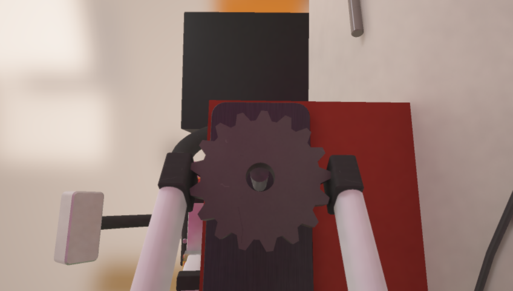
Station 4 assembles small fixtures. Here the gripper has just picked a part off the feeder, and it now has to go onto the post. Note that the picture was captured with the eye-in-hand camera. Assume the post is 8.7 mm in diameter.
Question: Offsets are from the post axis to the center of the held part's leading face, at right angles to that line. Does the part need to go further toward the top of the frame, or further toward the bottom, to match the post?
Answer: Further toward the top

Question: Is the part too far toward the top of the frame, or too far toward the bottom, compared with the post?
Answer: Too far toward the bottom
